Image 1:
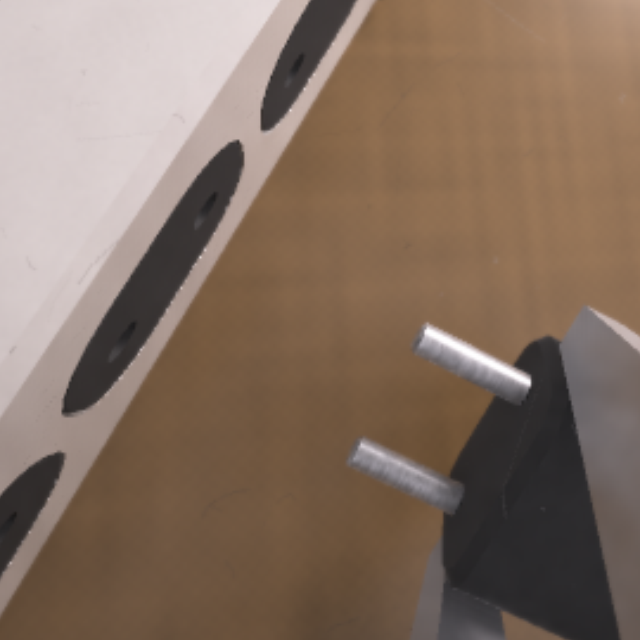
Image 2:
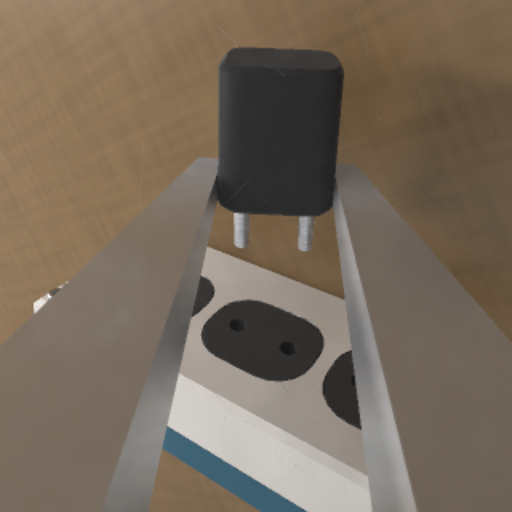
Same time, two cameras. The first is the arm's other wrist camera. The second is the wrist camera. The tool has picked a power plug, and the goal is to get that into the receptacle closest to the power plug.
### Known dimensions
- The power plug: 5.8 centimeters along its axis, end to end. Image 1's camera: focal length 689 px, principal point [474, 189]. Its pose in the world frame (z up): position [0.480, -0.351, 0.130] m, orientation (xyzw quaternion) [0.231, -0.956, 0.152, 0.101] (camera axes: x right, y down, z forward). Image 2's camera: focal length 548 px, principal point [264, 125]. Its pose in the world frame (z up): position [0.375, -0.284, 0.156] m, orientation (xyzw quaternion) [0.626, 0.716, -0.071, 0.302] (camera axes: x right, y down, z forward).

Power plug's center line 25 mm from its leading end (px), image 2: [276, 170]

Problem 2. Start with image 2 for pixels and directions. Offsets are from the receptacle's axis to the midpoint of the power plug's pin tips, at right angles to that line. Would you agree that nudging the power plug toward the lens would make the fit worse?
No

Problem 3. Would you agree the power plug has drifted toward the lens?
No
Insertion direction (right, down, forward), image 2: [-0.03, 0.94, 0.34]
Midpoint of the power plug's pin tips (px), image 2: [273, 246]
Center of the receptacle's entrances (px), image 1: [165, 274]

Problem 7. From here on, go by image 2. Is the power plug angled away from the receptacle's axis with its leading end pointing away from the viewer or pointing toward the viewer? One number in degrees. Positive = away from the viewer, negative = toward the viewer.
0
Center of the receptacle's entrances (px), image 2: [262, 336]
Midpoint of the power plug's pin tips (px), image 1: [383, 393]
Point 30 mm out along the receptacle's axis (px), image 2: [265, 255]
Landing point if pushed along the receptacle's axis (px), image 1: [162, 284]
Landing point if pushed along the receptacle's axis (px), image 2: [269, 334]
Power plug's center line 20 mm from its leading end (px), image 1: [510, 456]

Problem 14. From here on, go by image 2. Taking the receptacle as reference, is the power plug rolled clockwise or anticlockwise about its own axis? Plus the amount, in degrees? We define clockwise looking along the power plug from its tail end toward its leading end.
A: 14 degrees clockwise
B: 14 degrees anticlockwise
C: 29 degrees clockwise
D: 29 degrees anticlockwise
D

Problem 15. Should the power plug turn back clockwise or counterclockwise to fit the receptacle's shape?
clockwise
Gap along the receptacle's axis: 32.6 mm
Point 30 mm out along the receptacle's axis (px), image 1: [373, 376]
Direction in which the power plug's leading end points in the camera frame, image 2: [-0.03, 0.94, 0.34]

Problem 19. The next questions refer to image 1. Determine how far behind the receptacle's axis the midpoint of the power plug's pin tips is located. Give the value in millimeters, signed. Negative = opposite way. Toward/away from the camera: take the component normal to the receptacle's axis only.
1.8

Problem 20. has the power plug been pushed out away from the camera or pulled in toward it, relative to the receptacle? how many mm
pushed out away from the camera, 1.8 mm
